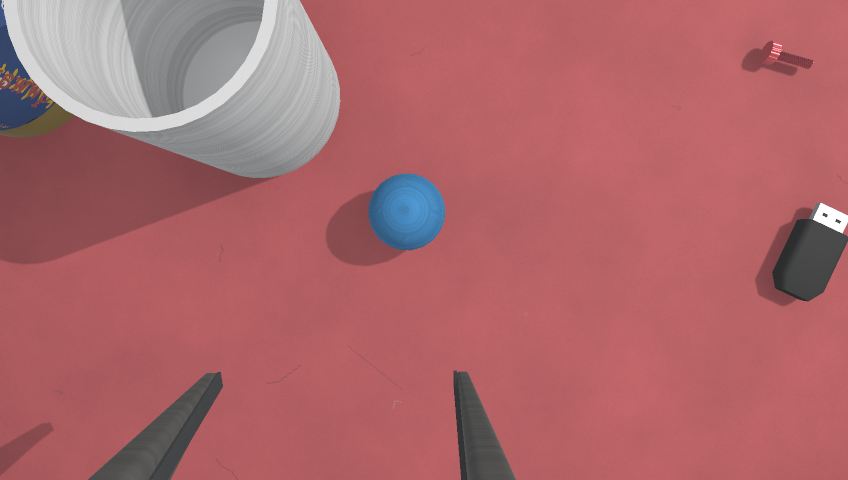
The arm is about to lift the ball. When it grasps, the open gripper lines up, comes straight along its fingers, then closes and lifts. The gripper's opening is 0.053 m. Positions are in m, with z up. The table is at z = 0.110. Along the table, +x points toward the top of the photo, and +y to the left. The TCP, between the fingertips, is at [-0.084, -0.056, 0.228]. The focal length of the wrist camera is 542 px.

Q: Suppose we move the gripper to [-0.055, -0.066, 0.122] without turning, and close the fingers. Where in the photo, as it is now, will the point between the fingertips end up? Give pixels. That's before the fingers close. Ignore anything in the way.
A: [403, 247]

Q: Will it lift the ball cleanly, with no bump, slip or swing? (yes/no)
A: no

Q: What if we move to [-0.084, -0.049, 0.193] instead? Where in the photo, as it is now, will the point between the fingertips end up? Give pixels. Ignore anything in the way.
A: [334, 348]

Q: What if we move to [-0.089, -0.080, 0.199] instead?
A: [439, 371]

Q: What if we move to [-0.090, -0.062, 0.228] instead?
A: [365, 407]

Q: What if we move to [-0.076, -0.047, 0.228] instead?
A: [300, 346]

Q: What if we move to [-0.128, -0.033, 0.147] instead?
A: [312, 441]

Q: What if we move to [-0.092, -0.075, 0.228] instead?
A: [420, 417]
